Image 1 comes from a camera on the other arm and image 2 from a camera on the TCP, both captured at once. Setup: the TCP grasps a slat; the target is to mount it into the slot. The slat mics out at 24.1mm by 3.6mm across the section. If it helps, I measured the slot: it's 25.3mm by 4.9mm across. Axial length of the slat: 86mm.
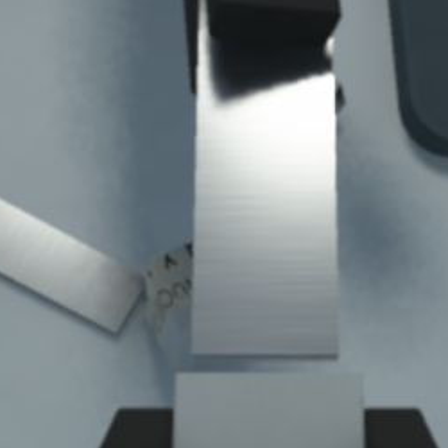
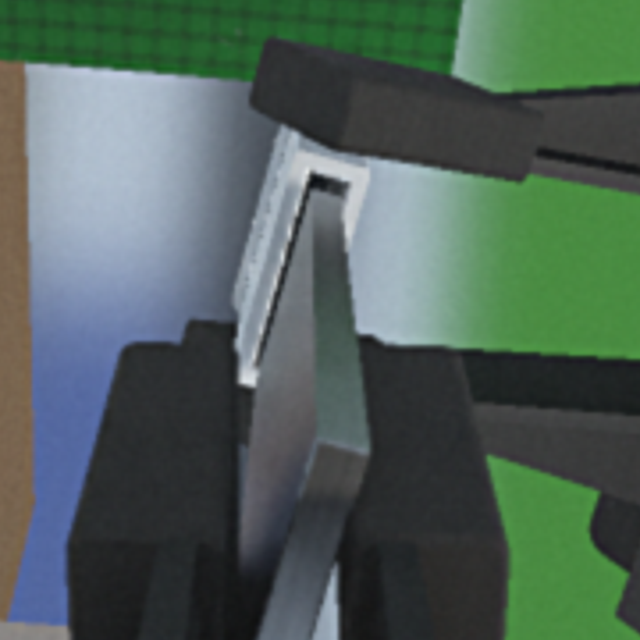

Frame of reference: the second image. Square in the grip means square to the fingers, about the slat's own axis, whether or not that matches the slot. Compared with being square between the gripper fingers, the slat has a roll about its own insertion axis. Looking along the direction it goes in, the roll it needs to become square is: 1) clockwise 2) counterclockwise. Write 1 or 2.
2

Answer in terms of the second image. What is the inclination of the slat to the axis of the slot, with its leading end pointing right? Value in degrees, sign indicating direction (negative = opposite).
0

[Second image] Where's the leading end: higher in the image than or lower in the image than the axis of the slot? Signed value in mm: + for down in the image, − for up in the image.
0.5

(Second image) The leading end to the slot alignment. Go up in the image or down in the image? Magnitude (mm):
Up, 0.5 mm

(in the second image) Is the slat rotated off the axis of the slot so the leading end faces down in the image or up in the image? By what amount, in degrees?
0°

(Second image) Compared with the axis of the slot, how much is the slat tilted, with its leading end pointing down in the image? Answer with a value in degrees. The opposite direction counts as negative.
0

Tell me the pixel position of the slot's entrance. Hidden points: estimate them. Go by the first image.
(268, 379)

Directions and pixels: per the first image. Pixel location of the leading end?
(265, 358)

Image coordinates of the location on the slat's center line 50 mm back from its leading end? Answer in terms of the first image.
(265, 90)

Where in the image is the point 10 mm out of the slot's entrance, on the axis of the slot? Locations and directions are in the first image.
(268, 321)

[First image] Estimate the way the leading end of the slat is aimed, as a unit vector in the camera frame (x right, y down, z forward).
[0.00, 0.97, -0.26]

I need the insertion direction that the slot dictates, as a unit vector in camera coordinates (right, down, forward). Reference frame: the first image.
[0.00, 0.97, -0.25]

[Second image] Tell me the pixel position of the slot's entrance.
(300, 277)

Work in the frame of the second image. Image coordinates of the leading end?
(298, 288)

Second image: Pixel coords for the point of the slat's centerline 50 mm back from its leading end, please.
(295, 429)

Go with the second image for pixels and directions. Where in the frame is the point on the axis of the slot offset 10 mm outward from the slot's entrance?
(300, 298)

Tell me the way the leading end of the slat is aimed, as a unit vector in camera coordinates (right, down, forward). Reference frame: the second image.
[0.01, -0.22, 0.97]

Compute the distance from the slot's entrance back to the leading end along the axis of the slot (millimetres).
3.5 mm

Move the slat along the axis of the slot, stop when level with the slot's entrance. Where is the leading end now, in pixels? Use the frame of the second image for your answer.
(298, 281)

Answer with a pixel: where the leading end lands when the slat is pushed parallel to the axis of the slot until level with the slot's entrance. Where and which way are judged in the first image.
(265, 379)
